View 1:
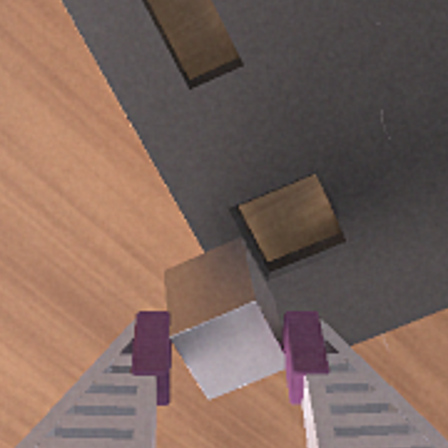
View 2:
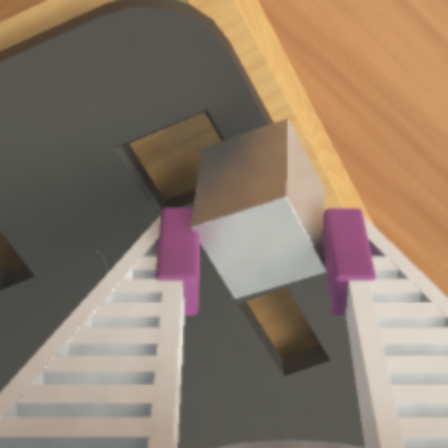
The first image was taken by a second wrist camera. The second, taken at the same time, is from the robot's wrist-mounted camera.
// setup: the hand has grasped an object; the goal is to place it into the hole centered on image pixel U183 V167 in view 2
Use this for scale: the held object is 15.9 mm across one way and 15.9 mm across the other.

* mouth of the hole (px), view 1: [292, 227]
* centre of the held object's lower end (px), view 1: [219, 285]
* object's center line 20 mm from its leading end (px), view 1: [230, 349]
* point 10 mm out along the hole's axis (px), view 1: [297, 256]
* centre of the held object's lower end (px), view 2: [263, 167]
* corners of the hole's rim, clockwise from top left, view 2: [121, 149], [204, 115], [244, 184], [164, 216]
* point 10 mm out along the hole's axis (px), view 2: [181, 200]
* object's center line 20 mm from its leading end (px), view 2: [259, 246]
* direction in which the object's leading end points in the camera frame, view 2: [0.07, -0.50, 0.86]
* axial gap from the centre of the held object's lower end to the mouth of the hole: 9.7 mm
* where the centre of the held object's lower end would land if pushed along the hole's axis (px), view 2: [261, 136]
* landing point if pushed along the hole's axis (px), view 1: [218, 256]
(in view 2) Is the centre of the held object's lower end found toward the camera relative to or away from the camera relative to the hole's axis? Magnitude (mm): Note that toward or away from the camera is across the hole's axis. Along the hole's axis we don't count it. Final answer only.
toward, 6.8 mm
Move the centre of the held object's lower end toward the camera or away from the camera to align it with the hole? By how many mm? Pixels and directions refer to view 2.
away, 6.8 mm
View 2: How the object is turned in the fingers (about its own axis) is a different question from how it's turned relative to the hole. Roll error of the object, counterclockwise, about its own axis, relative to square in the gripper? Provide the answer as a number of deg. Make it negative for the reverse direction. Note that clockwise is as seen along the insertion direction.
25
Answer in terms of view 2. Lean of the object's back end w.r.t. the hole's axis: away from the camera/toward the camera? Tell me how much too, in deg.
away, 2°
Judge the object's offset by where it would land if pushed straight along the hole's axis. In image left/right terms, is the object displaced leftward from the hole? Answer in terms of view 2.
No
